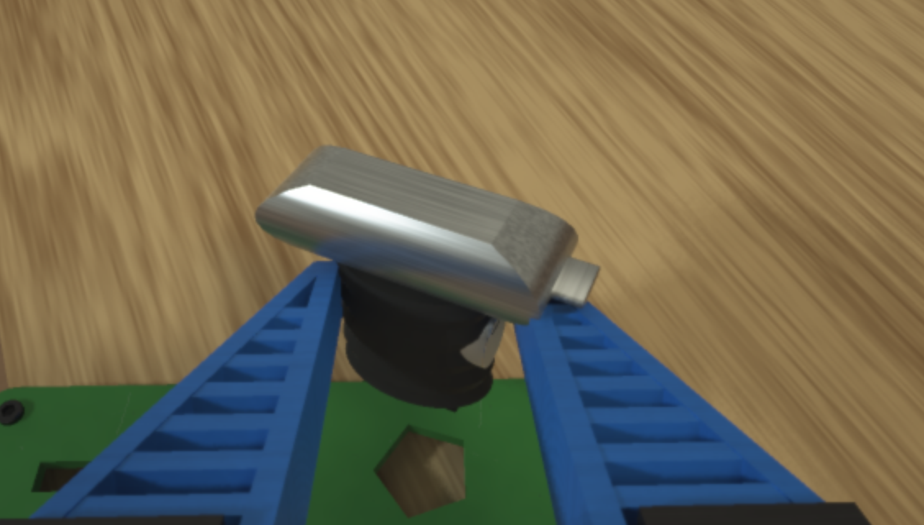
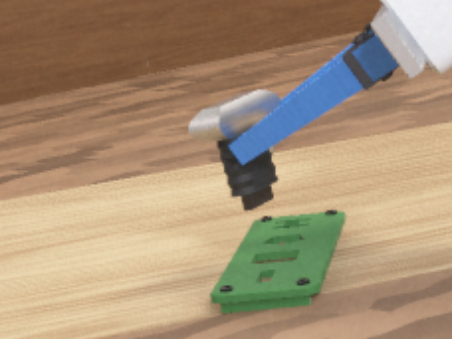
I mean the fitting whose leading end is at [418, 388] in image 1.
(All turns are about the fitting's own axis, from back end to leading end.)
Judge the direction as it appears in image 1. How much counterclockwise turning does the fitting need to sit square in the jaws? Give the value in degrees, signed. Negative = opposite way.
+27
